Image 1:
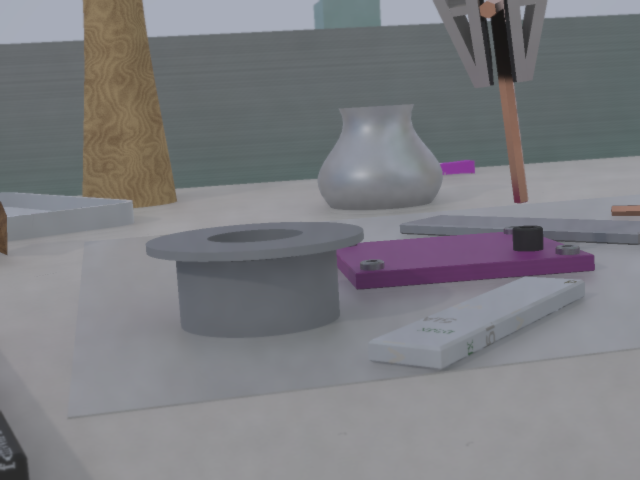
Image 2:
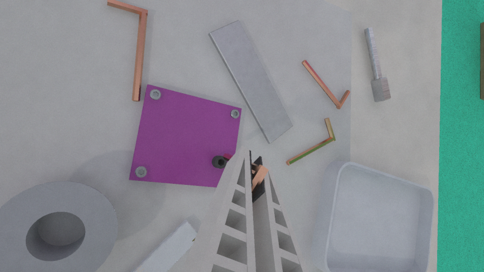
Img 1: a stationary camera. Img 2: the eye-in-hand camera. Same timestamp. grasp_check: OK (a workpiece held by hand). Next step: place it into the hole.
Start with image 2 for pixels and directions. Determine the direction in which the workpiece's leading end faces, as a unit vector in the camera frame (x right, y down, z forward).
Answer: [-0.33, -0.04, 0.94]
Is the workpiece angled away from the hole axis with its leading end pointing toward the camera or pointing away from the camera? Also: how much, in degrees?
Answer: away, 7.6°
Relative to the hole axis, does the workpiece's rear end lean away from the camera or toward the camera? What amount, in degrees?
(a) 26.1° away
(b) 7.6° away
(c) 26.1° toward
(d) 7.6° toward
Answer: d
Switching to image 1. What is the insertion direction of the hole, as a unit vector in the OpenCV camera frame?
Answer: [0.06, 0.99, 0.14]
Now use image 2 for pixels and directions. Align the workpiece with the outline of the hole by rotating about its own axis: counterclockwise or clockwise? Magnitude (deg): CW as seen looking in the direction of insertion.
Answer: Can't tell exactly from this view: somewhere between 1.0° counterclockwise and 36.0° counterclockwise. A closer look or another angle would help.
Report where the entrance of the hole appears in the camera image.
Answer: [221, 162]
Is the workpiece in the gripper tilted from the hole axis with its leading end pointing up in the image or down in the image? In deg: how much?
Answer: up, 5.6°
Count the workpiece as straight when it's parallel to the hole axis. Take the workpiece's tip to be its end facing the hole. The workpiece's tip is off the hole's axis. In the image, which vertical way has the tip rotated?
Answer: Up
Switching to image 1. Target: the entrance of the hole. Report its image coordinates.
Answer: [527, 227]
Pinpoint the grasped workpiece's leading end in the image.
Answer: [521, 201]
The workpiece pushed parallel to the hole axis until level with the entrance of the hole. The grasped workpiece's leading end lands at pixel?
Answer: [522, 225]
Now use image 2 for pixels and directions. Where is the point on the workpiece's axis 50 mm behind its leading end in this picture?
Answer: [255, 169]
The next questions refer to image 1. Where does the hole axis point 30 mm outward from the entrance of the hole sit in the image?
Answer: [524, 123]
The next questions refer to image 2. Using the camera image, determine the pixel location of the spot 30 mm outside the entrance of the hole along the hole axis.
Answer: [241, 165]
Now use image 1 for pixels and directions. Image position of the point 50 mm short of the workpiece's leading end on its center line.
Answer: [499, 29]
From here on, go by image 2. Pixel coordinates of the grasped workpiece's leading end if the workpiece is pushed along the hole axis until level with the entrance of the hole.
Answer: [221, 156]
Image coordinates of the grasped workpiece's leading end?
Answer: [226, 156]
